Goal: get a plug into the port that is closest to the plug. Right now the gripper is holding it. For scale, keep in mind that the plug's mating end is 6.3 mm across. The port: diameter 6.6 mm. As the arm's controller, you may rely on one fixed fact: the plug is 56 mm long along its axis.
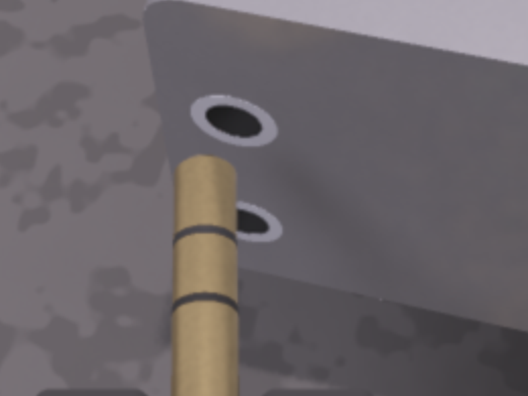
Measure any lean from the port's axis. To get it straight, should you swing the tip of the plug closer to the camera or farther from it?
closer

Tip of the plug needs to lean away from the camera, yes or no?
No

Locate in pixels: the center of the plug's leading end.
(205, 166)

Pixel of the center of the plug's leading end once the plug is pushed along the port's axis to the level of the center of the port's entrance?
(230, 87)

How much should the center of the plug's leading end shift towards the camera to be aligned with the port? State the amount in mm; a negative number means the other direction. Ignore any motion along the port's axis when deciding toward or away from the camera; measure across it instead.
-6.6

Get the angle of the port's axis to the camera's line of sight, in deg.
60°

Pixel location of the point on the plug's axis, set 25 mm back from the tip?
(205, 388)

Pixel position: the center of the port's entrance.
(233, 121)

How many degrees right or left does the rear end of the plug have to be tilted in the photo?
15° left.

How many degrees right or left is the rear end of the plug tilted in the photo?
15° right.

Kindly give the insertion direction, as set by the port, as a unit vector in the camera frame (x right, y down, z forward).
[0.27, -0.85, 0.46]

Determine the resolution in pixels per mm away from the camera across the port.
4.5
